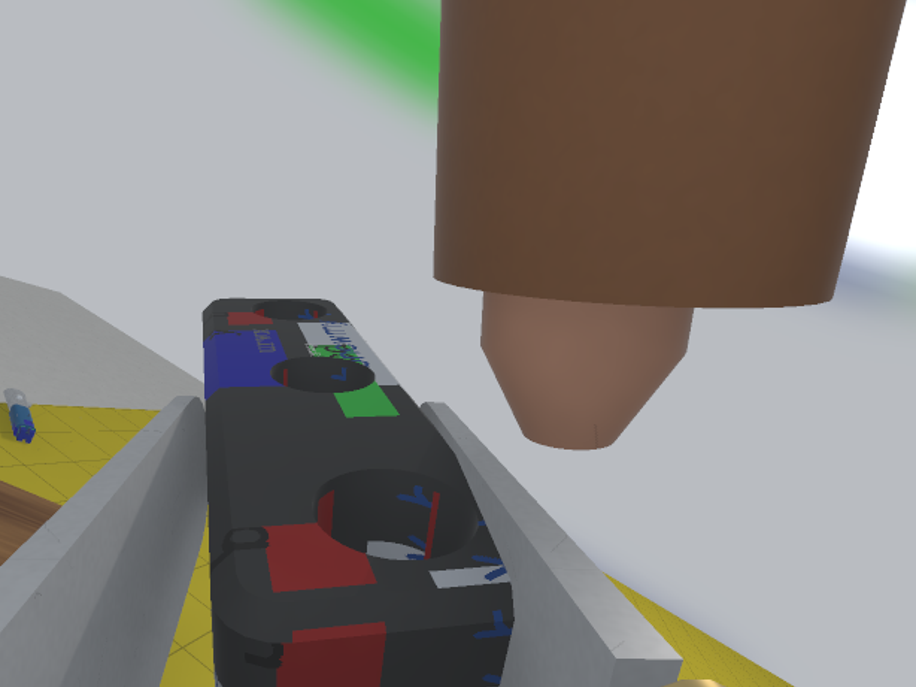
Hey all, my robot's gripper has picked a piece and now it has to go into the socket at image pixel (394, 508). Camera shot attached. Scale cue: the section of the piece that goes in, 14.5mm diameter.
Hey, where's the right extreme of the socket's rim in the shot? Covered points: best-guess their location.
[477, 525]
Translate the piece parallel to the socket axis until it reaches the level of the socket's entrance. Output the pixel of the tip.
[540, 541]
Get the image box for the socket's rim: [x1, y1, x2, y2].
[311, 468, 478, 560]
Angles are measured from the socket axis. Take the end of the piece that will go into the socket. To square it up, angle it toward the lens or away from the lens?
Away from the lens
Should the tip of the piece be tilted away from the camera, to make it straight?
Yes
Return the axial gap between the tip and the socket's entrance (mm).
10.5 mm
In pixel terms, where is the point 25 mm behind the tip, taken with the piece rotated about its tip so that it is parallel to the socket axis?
[658, 72]
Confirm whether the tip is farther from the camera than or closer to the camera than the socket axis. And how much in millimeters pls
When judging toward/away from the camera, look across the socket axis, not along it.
closer, 0.5 mm
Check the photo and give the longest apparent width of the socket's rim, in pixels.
167 px
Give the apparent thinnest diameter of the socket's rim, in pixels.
89 px
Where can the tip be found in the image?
[567, 435]
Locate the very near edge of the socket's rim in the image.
[375, 556]
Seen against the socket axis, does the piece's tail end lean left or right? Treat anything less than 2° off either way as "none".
left
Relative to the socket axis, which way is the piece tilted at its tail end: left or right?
left
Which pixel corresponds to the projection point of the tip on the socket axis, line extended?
[405, 406]
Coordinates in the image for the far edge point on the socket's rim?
[408, 471]
